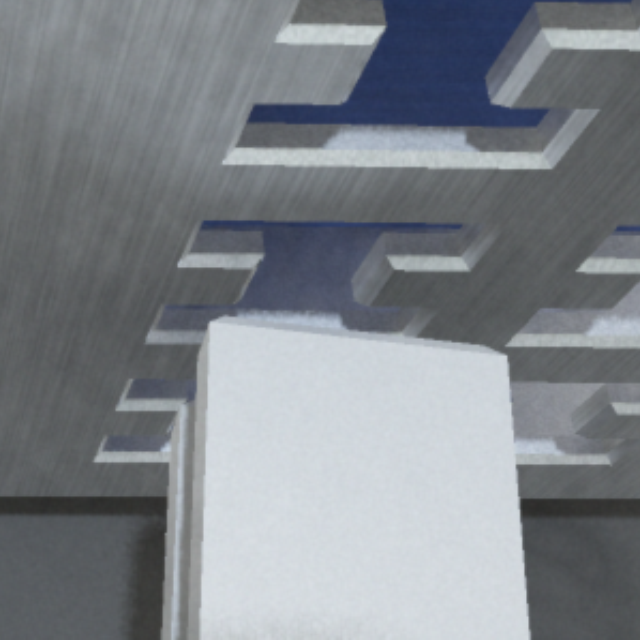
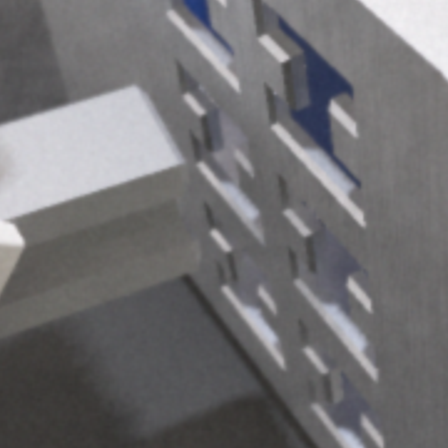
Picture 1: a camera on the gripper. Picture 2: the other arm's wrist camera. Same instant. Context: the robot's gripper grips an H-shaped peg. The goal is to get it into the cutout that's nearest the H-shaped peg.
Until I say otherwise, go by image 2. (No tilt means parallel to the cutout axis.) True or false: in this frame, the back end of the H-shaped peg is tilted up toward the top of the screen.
True

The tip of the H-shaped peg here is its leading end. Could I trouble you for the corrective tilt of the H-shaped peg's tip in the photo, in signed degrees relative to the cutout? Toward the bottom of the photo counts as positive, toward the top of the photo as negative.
-7.3°

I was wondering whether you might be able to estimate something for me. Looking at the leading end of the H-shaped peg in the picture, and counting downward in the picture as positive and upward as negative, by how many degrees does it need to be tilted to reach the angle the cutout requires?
-7.3°

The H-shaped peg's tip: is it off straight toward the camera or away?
Toward, by 4.0°.

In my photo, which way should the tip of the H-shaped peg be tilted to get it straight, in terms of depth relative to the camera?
Away from the camera

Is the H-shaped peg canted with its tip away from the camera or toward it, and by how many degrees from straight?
Tip toward the camera, 4.0°
